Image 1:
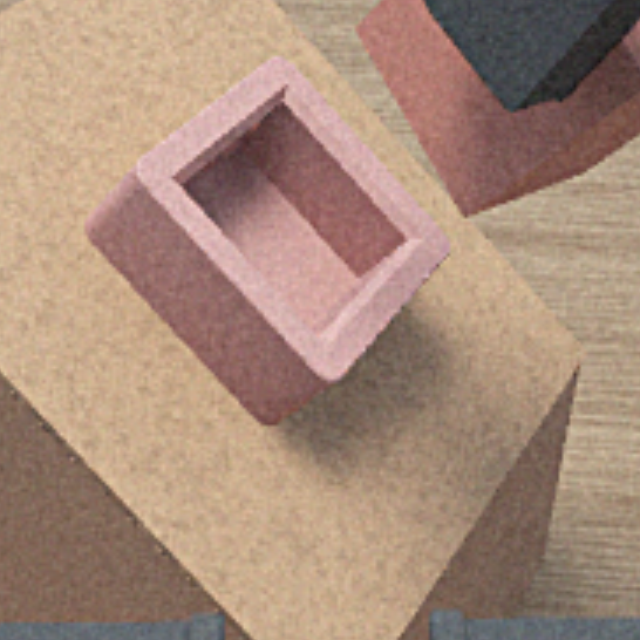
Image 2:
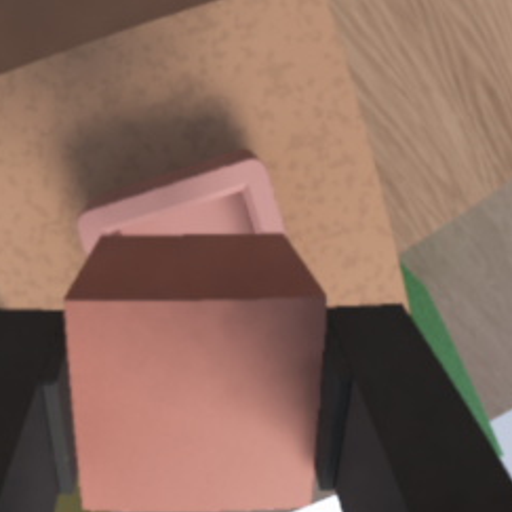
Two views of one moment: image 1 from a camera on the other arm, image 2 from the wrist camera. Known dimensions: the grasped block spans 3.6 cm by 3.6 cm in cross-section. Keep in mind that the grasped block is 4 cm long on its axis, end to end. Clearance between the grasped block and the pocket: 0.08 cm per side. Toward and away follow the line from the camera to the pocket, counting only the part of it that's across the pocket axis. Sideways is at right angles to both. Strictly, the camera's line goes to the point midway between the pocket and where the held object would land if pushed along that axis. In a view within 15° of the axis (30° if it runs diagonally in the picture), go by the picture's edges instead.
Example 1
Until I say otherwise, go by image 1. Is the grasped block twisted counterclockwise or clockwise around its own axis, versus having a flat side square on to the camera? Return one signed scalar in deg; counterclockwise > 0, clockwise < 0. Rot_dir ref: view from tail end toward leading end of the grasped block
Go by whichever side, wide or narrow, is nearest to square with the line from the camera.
-14

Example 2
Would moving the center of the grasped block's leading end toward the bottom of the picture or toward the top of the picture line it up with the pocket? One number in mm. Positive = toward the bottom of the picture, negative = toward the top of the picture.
-6

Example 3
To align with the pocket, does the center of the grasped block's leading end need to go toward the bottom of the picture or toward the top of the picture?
Up

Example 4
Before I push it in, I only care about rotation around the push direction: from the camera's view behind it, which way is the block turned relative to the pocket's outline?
Clockwise

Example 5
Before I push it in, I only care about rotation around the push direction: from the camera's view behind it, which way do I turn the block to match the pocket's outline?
Counterclockwise
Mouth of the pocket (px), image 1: (305, 209)
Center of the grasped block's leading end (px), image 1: (473, 104)
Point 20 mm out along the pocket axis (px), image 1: (366, 154)
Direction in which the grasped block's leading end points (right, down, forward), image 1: [-0.57, 0.40, 0.72]
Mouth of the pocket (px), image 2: (196, 277)
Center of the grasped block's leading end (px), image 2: (192, 320)
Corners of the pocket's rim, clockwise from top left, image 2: (109, 234), (242, 191), (280, 316), (153, 355)
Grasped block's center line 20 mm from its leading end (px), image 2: (194, 360)
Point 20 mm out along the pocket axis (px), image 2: (198, 302)
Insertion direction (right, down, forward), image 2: [0.00, -0.17, 0.99]
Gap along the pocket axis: 44 mm
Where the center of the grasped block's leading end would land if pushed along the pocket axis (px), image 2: (190, 258)
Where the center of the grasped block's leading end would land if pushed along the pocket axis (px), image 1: (325, 230)
